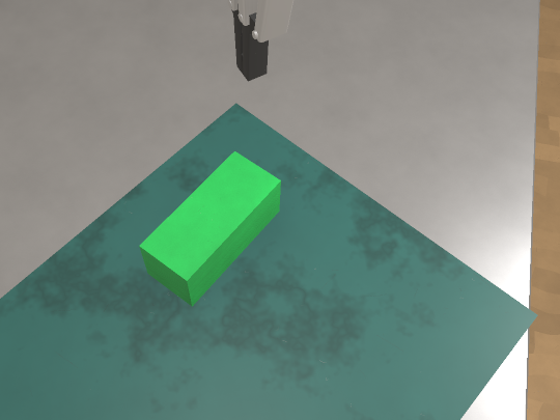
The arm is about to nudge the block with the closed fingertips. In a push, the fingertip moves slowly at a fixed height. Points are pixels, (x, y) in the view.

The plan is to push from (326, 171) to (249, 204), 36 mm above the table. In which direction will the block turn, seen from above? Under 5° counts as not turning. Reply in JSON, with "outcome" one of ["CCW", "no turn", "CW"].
{"outcome": "no turn"}
